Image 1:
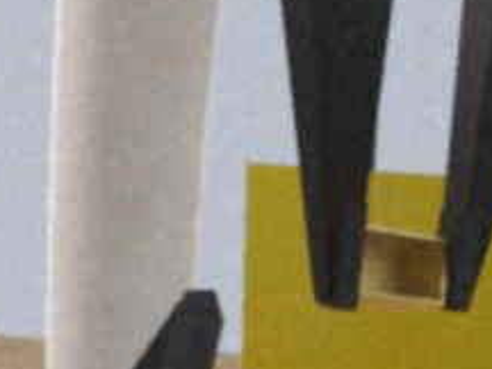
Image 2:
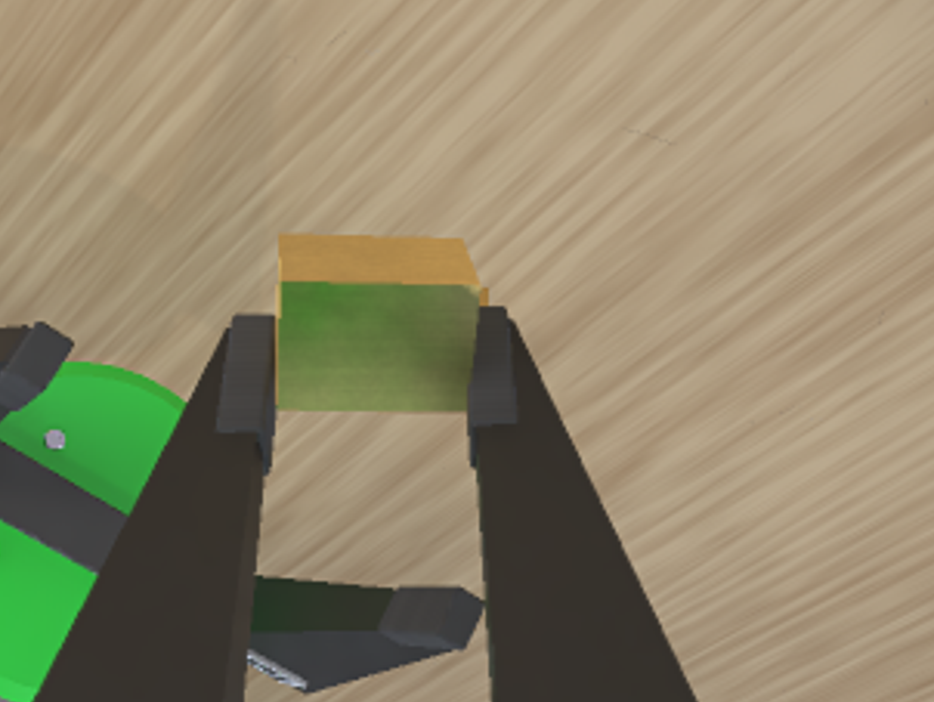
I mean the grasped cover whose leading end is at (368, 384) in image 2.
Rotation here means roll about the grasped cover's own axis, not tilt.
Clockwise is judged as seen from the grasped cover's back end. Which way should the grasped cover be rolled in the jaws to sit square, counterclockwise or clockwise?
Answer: Clockwise
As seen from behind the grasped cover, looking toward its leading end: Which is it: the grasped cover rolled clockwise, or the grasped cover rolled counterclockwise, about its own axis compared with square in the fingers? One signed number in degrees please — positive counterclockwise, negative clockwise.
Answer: 6
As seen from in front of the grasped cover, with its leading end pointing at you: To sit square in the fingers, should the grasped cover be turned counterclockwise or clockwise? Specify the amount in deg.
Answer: Counterclockwise, 6 degrees
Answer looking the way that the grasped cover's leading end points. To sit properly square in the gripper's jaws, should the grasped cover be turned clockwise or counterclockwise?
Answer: Clockwise
